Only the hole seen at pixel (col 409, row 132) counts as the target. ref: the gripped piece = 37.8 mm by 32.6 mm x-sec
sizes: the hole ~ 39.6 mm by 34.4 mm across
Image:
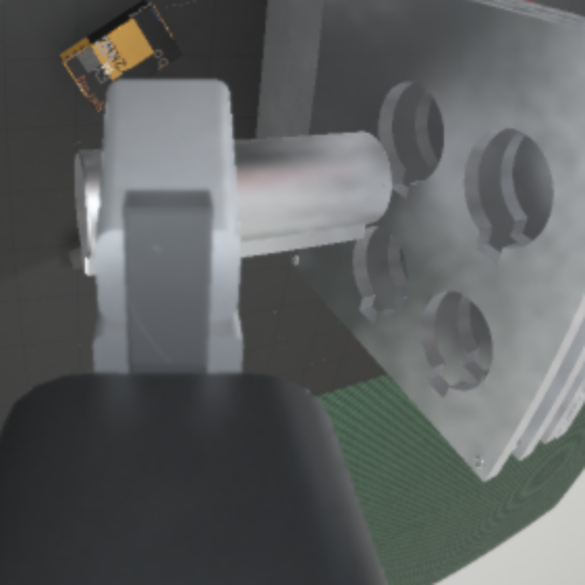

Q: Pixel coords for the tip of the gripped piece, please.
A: (365, 177)
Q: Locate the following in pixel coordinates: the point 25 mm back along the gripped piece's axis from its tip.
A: (305, 184)
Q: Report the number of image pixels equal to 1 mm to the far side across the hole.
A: 1.9
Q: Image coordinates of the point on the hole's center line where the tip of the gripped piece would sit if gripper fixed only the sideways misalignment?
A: (391, 134)
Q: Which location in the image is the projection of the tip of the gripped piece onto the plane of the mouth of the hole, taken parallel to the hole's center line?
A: (383, 175)
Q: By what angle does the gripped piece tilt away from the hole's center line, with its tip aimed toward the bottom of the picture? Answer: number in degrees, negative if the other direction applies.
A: 1
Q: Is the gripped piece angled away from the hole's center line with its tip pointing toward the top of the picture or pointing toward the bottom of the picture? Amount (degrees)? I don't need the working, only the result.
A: 1 deg down
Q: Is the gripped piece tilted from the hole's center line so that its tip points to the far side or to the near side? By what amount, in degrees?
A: 2 deg to the near side
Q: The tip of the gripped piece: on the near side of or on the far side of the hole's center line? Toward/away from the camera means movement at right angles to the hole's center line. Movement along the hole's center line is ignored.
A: far side
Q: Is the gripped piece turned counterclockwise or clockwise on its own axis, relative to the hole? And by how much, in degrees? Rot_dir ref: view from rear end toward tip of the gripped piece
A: 7 deg counterclockwise
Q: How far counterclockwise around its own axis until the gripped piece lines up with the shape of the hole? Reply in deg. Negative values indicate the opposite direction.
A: -7
